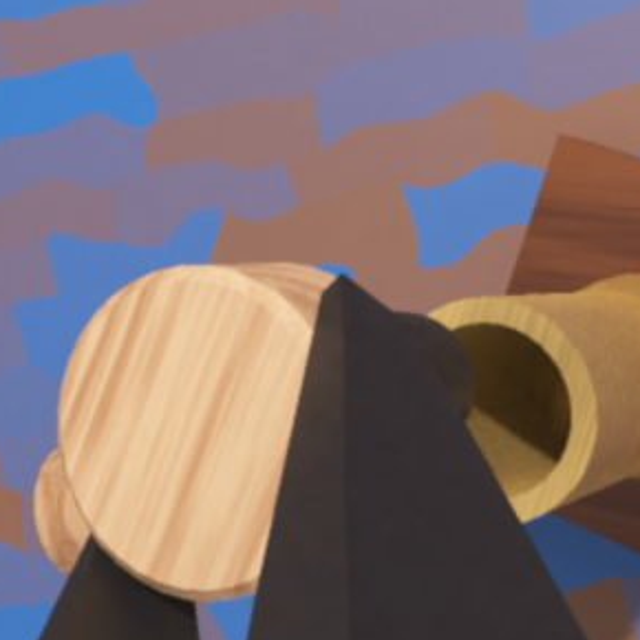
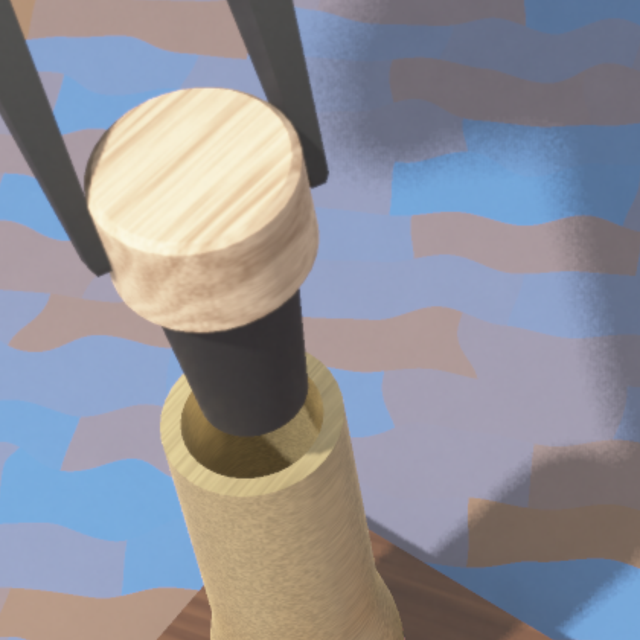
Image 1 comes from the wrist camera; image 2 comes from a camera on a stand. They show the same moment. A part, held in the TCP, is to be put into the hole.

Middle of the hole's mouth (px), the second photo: (252, 417)
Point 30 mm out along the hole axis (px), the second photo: (218, 279)
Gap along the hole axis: 13 mm
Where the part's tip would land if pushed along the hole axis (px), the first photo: (456, 374)
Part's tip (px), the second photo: (253, 390)
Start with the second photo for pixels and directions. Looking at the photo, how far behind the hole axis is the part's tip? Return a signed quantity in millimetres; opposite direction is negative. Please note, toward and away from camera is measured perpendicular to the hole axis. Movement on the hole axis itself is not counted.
-5
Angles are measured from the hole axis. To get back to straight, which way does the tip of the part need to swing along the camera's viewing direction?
Away from the camera
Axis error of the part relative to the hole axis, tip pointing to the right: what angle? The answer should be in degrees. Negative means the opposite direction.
1
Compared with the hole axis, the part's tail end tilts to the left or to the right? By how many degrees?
1 deg left
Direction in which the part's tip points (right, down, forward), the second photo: [0.06, 0.64, 0.76]
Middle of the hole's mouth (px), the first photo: (486, 410)
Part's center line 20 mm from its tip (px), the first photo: (324, 401)
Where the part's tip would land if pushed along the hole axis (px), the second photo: (266, 445)
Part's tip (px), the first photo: (409, 382)
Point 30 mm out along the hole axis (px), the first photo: (364, 439)
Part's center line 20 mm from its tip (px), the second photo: (226, 292)
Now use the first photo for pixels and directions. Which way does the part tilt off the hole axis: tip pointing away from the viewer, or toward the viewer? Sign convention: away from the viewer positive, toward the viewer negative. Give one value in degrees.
2
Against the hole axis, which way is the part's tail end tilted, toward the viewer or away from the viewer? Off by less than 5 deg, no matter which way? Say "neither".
neither
